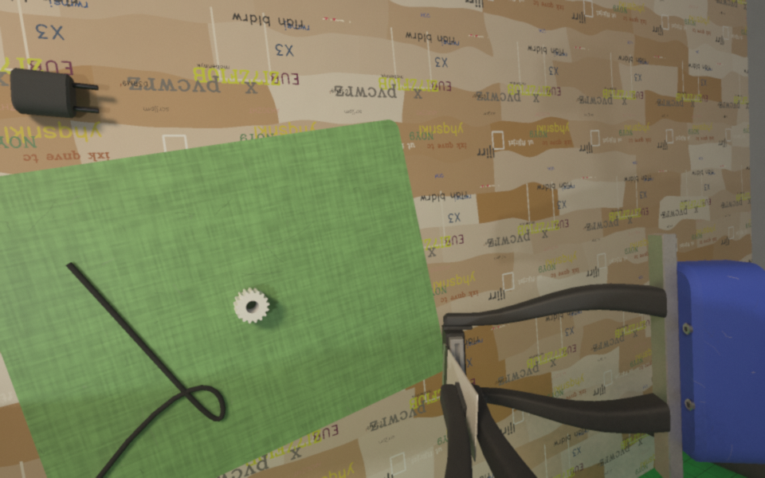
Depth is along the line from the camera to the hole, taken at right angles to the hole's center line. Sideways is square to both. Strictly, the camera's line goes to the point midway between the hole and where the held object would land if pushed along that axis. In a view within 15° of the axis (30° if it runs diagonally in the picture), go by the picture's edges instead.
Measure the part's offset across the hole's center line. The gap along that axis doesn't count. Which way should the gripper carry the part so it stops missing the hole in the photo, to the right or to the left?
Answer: It should carry it to the right.

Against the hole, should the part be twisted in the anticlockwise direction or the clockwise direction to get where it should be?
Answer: anticlockwise

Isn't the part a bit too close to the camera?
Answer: Yes

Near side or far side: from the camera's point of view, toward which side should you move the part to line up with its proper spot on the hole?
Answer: Far side

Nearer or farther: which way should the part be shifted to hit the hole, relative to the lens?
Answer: Farther

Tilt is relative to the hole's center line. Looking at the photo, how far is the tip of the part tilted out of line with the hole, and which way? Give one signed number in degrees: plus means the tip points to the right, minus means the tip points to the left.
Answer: -3.7°

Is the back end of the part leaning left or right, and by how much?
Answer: Right, 3.7°

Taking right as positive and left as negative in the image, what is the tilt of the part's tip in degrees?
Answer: -3.7°
